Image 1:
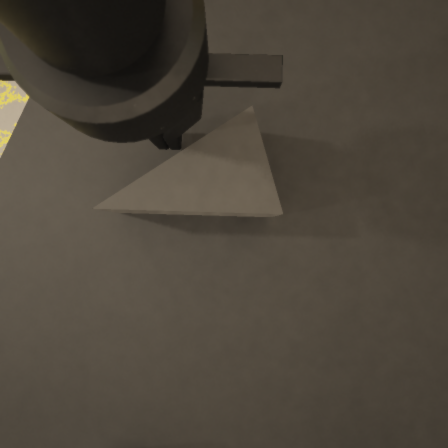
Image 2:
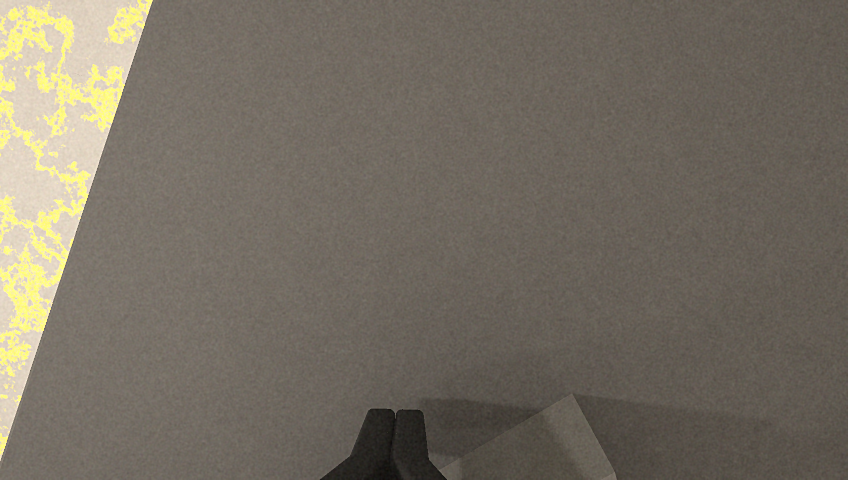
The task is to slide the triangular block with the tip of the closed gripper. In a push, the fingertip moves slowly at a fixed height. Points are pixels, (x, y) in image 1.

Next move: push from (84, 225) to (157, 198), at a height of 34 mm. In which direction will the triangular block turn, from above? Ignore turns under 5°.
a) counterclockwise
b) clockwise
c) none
b
